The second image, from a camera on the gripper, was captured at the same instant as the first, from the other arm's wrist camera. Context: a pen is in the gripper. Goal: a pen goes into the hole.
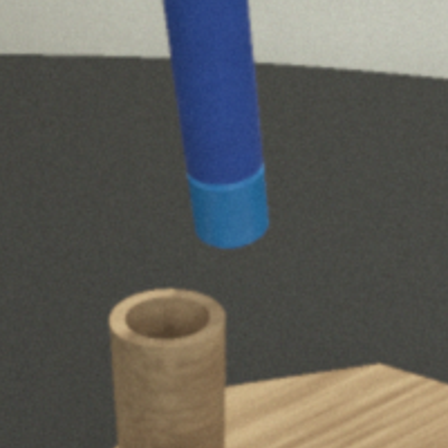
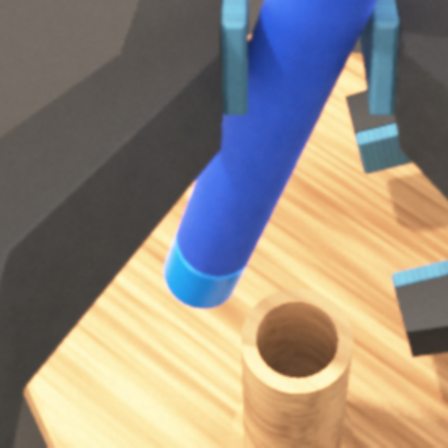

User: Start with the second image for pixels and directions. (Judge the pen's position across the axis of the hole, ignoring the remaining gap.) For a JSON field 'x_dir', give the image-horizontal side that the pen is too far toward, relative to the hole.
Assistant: left
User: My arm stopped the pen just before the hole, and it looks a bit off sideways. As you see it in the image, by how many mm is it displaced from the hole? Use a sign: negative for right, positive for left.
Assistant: +13.7 mm
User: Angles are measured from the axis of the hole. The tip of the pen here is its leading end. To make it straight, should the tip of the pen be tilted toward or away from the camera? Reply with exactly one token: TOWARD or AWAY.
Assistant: TOWARD
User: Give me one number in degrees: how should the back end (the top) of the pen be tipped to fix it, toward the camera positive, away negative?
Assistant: -3°
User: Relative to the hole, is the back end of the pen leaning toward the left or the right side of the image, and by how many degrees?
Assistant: Toward the right side, 13 degrees
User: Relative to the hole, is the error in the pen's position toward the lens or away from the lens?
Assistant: Away from the lens
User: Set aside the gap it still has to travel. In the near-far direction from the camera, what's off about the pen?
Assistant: It's too far from the camera.
